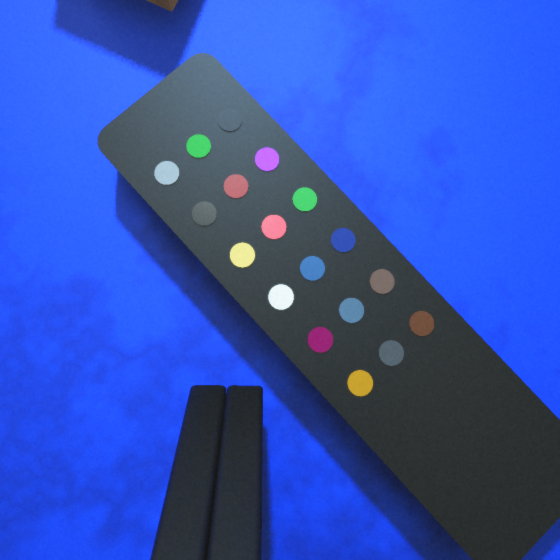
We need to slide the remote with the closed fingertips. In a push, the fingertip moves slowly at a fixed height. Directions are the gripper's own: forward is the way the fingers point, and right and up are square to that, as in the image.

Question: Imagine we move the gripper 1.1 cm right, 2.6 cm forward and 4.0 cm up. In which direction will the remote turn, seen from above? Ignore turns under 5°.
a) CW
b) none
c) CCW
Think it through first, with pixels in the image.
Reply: The push goes from (227, 407) to (267, 244).
In the image, it goes mostly up.
The center of mass is at (336, 301).
The push's line passes left of the center of mass.
Pushing up, left of the center of mass, turns it clockwise.
Answer: a

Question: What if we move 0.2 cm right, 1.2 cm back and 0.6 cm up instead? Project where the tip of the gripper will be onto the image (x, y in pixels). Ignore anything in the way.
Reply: (230, 419)
